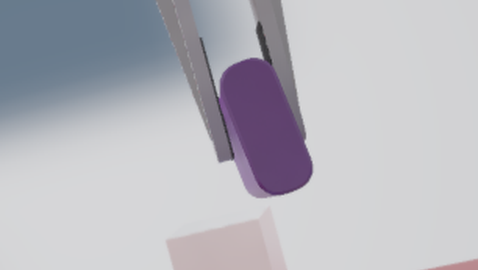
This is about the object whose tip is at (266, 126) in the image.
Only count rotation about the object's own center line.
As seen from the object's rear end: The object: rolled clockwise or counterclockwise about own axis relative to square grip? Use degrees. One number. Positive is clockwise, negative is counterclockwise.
+6
